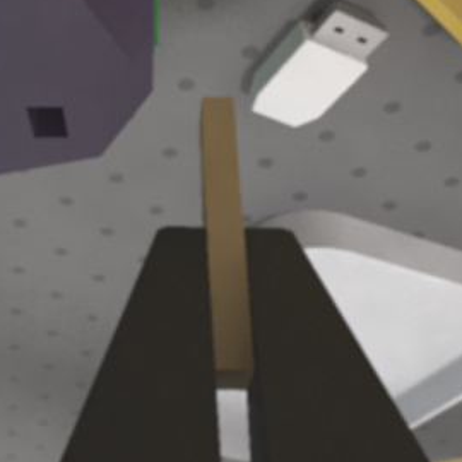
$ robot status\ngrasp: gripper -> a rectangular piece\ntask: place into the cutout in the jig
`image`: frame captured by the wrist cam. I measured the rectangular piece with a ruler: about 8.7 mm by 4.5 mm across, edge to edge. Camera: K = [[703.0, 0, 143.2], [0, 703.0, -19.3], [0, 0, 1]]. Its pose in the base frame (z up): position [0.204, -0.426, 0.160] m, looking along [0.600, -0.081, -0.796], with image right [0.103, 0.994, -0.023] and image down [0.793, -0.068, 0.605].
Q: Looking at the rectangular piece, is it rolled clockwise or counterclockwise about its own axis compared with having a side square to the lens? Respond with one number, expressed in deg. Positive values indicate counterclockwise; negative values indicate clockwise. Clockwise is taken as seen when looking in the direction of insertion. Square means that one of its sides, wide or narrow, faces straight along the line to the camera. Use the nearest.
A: -6

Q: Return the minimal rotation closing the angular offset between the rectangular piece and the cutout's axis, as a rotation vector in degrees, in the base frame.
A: [0, 3, 0]

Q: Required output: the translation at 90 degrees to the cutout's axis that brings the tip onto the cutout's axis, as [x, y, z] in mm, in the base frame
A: [5.0, -26.6, -1.6]

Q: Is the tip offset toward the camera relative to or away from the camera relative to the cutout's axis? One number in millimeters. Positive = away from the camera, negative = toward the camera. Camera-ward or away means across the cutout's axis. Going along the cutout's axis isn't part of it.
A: -8.9

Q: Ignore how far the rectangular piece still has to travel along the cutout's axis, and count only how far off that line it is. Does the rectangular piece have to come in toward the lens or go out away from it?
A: out

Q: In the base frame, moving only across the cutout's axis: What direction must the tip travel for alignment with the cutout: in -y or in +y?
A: -y

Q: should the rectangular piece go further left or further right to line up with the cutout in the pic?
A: further left

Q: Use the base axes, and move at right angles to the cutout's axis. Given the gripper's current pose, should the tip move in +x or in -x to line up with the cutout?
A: +x

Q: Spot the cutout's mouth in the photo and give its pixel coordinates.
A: [47, 122]

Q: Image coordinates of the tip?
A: [215, 113]

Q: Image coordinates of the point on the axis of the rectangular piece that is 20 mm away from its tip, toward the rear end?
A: [223, 247]

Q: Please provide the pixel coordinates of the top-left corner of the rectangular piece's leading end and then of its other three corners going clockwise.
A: [202, 96], [233, 96], [228, 129], [199, 128]

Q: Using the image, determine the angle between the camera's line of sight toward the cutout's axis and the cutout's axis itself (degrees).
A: 61 deg

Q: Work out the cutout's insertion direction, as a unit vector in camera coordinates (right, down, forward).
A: [0.02, -0.76, 0.65]

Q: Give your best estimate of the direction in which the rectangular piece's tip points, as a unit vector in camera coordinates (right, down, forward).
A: [0.02, -0.73, 0.68]

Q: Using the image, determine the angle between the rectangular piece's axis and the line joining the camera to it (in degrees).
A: 58 deg

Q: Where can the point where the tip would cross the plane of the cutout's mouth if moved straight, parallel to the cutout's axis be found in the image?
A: [215, 99]
